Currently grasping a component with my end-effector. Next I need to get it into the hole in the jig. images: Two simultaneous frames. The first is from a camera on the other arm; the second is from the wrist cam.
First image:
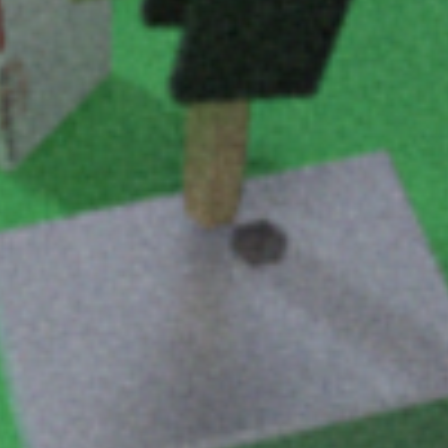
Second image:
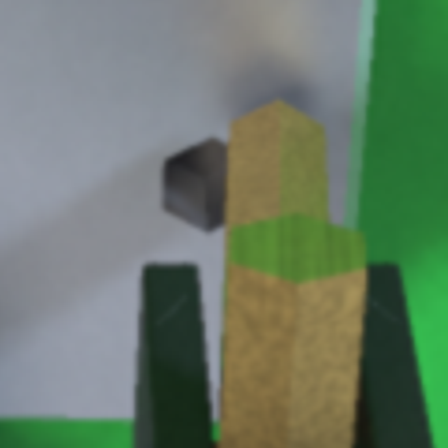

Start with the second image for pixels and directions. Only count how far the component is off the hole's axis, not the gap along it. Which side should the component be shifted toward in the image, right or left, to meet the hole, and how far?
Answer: Left, 5.5 mm
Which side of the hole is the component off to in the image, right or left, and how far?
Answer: Right, 5.5 mm
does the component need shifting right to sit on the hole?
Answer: no
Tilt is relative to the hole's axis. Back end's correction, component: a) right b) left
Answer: a
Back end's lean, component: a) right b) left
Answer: b
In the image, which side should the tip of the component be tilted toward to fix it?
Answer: Left
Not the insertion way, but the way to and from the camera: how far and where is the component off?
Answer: 5.0 mm too close to the camera
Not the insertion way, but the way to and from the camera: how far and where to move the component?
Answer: 5.0 mm farther from the camera
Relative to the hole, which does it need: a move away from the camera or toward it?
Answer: away
